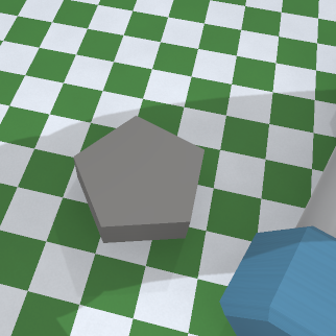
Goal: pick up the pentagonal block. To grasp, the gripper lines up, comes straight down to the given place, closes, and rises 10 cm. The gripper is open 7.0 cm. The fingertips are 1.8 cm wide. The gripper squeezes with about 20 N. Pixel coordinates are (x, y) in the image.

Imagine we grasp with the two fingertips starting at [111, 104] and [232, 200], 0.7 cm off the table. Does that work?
Yes
